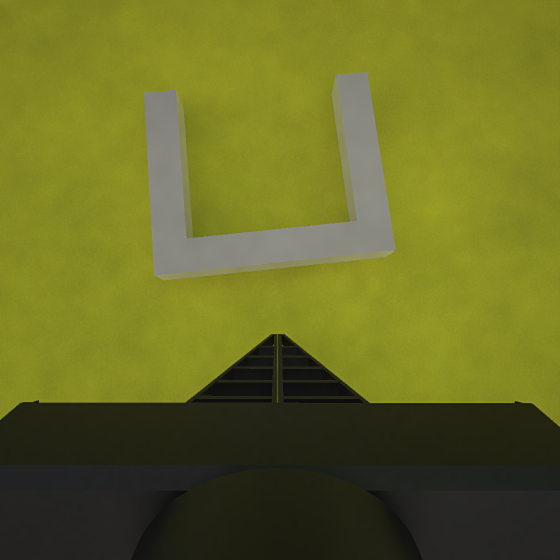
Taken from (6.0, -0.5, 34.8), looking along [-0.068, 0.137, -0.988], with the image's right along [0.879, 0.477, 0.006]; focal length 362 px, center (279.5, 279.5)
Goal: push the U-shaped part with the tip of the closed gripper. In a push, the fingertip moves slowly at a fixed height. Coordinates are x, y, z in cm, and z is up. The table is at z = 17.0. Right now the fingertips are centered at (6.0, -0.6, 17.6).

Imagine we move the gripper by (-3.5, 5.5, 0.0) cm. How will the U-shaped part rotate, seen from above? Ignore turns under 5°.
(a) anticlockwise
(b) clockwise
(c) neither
c
